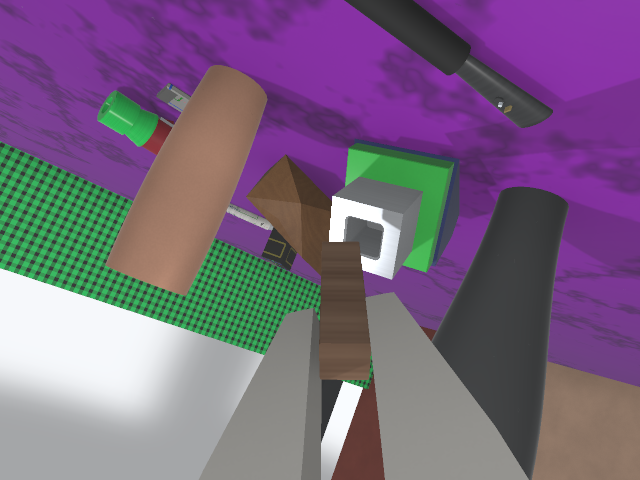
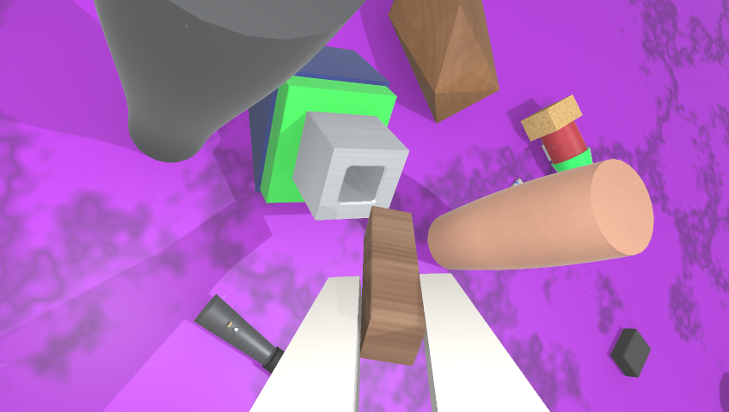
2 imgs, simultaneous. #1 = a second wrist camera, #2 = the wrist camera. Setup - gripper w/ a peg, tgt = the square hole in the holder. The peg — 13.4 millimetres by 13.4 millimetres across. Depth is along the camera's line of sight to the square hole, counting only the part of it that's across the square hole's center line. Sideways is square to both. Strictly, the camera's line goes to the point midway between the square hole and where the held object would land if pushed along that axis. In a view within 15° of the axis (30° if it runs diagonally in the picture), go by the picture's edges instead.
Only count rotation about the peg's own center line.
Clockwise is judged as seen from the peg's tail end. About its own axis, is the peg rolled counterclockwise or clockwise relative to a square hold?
clockwise
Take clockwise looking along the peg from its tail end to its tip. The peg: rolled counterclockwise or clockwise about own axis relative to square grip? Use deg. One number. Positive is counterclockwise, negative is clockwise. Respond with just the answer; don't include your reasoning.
-15
